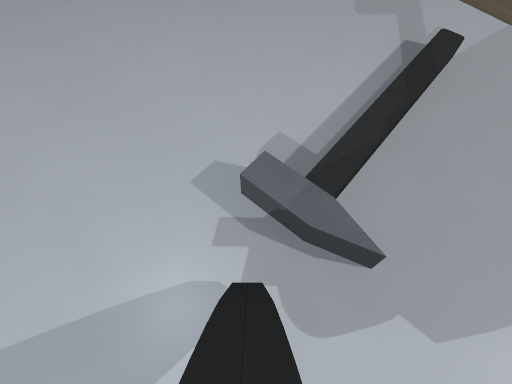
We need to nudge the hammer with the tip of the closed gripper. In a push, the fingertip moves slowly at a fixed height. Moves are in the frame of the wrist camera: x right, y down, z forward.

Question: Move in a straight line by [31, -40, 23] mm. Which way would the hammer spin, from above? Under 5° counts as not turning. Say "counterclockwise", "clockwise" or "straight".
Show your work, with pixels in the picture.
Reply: The push goes from [247, 288] to [302, 207].
In the picture, it goes mostly up.
The center of mass is at [313, 189].
The push's line passes through the center of mass.
Pushing up, through the center of mass, slides it with almost no turn.
Answer: straight

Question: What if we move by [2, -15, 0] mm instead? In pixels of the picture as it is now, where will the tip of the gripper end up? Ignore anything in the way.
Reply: [251, 259]
